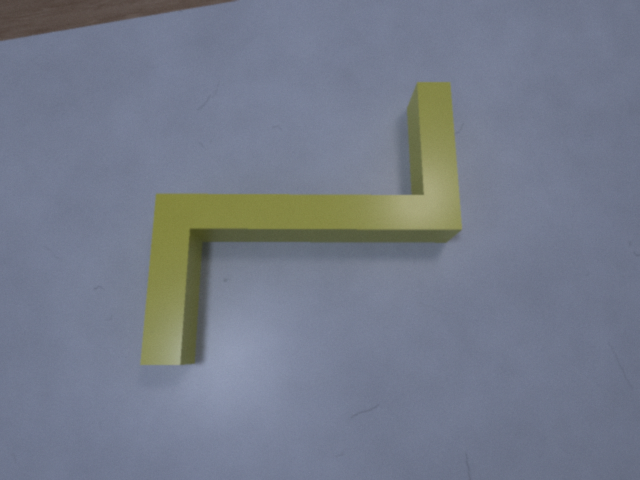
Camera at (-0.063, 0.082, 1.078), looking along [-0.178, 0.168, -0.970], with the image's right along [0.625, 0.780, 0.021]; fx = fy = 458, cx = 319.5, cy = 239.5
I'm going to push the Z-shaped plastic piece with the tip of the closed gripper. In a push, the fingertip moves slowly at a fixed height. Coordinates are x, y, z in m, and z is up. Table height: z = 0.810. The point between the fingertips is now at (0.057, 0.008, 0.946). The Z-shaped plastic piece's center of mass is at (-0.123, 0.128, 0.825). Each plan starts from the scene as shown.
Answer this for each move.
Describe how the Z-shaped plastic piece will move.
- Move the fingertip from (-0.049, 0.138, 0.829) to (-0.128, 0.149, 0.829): It slides, and turns counterclockwise by about 20° (seen from above).
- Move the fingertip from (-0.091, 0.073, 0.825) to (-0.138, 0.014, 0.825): It slides, and turns clockwise by about 10° (seen from above).
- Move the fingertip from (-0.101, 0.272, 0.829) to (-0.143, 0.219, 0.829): It slides, and turns counterclockwise by about 10° (seen from above).
